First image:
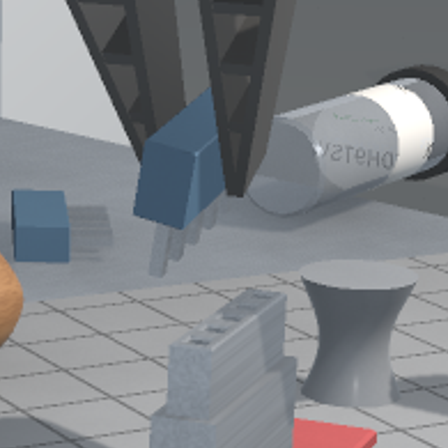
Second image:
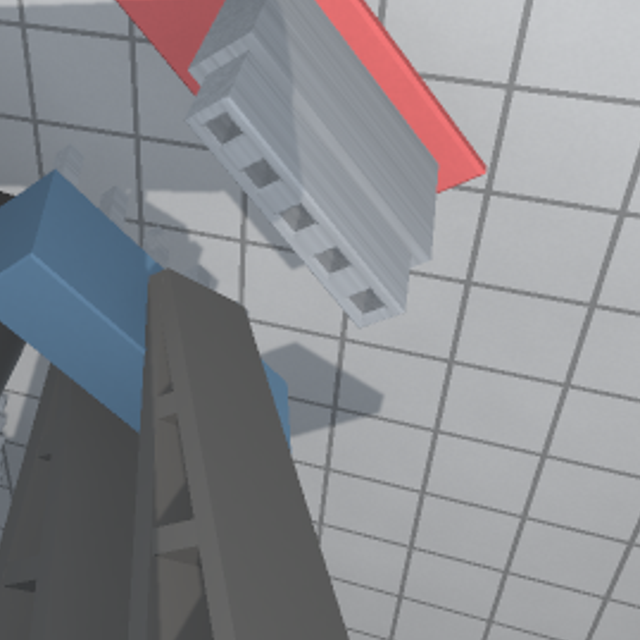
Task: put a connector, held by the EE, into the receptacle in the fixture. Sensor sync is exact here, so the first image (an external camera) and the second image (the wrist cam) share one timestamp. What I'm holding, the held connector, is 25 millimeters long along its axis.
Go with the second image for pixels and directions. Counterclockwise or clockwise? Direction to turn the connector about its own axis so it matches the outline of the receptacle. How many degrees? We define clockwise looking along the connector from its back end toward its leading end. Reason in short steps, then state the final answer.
Across its leading end, its midline runs from (63, 147) to (240, 314)
Matched to the receptacle, that would run from (63, 147) to (240, 314)
So it's rolled about 0°
Answer: 0°

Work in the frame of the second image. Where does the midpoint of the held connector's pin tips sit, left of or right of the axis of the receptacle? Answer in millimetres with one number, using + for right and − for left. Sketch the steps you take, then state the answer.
Leading end at (157, 235), receptacle at (296, 220)
Gap along the axis ≈ 9.3 mm
Pushed straight in, it lands at (177, 191)
Its miss has a component of 122.2 px left
Scale that way ≈ 7.57 px/mm
Offset = 122.2 / 7.57 = 16.1 mm
Answer: -16.1

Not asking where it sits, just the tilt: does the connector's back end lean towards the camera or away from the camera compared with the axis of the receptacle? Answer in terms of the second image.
Towards

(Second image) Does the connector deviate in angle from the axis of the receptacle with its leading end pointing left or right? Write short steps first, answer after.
Leading end at (157, 235)
20 mm back along its center line: (143, 358)
If it were straight, that would be at (102, 353)
The difference has a component of 39.9 px right
At about 9.21 px/mm, that's 39.9 / 9.21 = 4.3 mm
Its back end leans asin(4.3 / 20) = 12° that way, so its leading end points left
Answer: Left
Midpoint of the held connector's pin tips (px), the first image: (190, 241)
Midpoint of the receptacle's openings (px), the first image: (230, 316)
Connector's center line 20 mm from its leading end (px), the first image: (209, 135)
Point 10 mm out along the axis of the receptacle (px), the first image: (233, 259)
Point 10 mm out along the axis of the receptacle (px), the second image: (282, 272)
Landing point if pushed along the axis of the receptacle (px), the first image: (188, 292)
